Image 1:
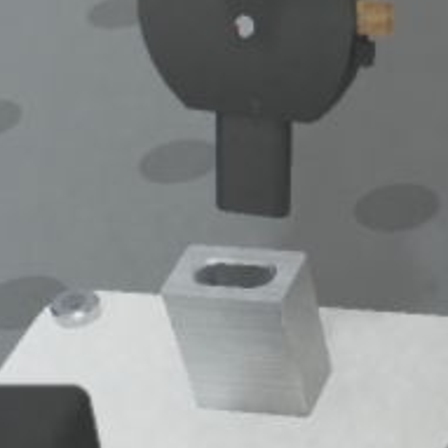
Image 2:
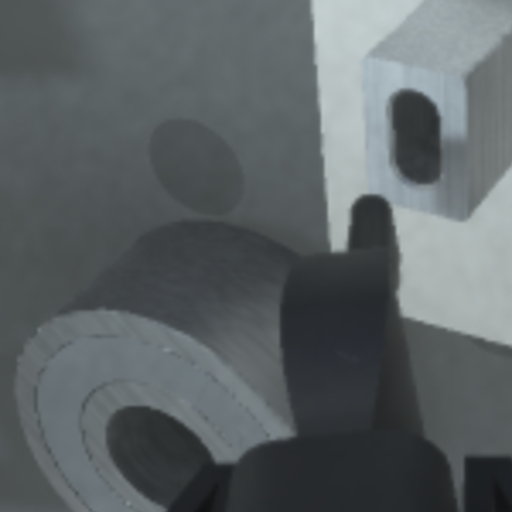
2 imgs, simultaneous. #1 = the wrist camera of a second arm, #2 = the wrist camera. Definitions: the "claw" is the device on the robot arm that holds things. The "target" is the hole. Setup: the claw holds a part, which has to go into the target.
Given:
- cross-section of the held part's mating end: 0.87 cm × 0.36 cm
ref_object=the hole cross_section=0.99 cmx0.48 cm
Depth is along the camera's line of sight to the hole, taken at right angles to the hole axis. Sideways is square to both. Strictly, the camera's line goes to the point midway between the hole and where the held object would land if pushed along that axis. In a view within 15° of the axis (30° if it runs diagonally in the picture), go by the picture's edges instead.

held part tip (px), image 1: [252, 212]
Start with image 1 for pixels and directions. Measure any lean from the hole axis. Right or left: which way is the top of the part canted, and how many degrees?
Right, 15 degrees
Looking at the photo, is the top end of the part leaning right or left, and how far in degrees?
Right, 15°
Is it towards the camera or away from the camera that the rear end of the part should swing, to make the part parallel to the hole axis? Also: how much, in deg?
towards, 20°
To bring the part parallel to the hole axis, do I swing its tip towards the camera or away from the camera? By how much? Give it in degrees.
away, 20°
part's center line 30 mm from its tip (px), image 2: [353, 492]
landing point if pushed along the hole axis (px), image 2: [420, 181]
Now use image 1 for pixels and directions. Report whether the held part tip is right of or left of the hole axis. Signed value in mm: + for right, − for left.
4.0
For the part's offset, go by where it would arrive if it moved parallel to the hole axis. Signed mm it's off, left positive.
-4.0 mm
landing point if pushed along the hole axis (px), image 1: [268, 273]
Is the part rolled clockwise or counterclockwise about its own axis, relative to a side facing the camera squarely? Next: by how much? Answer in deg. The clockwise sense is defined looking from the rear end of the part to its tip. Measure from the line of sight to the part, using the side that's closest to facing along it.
clockwise, 17°
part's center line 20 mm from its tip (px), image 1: [255, 29]
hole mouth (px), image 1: [233, 273]
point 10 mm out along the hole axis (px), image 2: [361, 197]
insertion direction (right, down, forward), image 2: [0.40, -0.50, 0.77]
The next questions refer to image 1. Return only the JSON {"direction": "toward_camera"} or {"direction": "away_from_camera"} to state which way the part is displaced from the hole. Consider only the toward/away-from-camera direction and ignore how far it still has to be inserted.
{"direction": "toward_camera"}
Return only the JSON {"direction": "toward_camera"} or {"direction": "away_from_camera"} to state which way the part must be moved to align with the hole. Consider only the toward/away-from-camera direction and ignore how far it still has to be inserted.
{"direction": "away_from_camera"}
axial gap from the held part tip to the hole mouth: 8.5 mm
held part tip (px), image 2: [376, 230]
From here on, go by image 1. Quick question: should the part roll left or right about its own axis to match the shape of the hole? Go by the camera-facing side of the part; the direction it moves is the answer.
left
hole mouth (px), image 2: [415, 140]
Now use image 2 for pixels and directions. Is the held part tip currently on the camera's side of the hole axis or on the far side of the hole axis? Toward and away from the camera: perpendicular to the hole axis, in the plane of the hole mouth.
far side
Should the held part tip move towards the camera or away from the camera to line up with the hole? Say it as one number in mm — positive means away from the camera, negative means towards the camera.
-3.2
